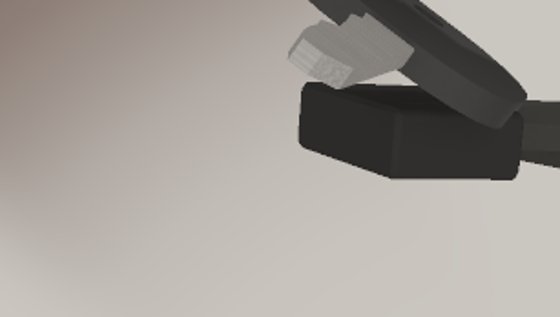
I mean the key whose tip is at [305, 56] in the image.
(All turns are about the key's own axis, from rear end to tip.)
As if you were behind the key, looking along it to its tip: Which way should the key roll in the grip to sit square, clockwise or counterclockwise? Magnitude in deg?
Clockwise, 30.6°
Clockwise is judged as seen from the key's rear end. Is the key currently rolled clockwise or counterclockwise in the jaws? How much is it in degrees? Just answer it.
Counterclockwise, 30.6°
